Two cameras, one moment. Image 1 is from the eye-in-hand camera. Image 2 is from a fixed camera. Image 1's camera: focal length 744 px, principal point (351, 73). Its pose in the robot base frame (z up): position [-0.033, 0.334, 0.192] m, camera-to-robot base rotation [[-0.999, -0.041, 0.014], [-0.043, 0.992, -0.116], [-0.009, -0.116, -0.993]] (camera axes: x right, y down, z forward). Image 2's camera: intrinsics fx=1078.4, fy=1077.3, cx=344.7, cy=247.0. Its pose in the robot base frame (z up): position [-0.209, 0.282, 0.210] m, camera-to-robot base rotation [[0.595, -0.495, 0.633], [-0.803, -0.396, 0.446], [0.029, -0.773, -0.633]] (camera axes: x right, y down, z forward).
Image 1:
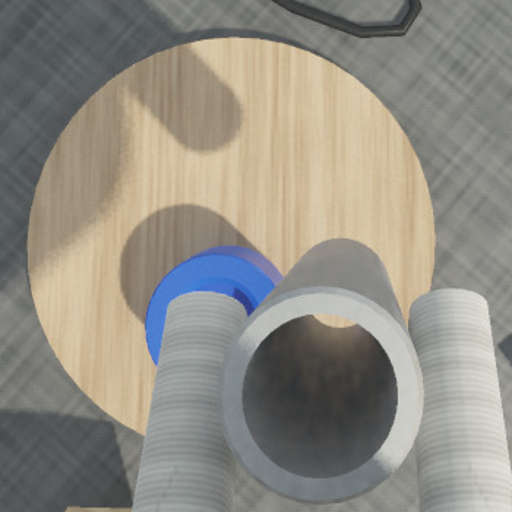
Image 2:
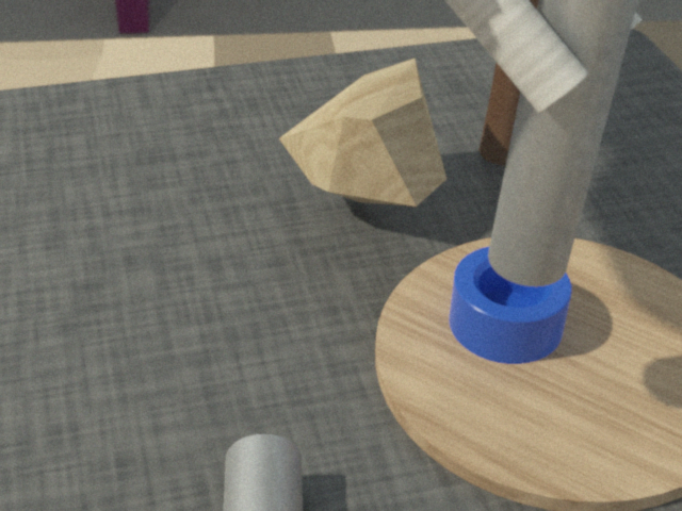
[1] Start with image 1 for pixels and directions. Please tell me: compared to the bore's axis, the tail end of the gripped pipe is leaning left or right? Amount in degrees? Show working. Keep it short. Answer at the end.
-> Tip at (340, 288)
50 mm back along its center line: (329, 345)
If it were straight, that would be at (329, 364)
The difference has a component of 0.5 px left
At about 8.82 px/mm, that's 0.5 / 8.82 = 0.1 mm
Its tail end leans asin(0.1 / 50) = 0° that way
Answer: 0°
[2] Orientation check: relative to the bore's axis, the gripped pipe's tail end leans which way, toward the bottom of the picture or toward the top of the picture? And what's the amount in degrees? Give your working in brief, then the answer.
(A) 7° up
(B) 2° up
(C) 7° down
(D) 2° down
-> Tip at (340, 288)
50 mm back along its center line: (329, 345)
If it were straight, that would be at (329, 364)
The difference has a component of 19.4 px toward the top of the picture
At about 9.15 px/mm, that's 19.4 / 9.15 = 2.1 mm
Its tail end leans asin(2.1 / 50) = 2° that way, so its tip points toward the bottom of the picture
Answer: B
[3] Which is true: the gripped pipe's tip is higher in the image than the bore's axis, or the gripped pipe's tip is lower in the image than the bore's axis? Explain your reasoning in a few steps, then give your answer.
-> Tip at (340, 288), bore at (215, 325)
Gap along the axis ≈ 33.6 mm
Pushed straight in, it lands at (343, 263)
Its miss has a component of 62.8 px toward the top of the picture
Scale that way ≈ 4.59 px/mm
Offset = 62.8 / 4.59 = 13.7 mm
Answer: Higher
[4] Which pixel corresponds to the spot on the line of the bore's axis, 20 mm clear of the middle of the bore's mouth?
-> (195, 348)
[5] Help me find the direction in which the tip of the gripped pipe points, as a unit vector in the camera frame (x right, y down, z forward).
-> [0.01, 0.16, 0.99]
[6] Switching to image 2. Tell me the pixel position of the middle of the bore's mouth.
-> (512, 280)
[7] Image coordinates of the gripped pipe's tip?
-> (527, 259)
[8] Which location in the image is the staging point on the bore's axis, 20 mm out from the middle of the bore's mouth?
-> (522, 222)
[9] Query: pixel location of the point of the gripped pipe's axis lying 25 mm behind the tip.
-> (548, 171)
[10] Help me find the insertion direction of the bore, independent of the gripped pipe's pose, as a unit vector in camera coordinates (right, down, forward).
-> [-0.03, 0.77, 0.63]
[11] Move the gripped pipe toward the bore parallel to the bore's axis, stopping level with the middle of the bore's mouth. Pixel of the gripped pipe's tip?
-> (509, 364)
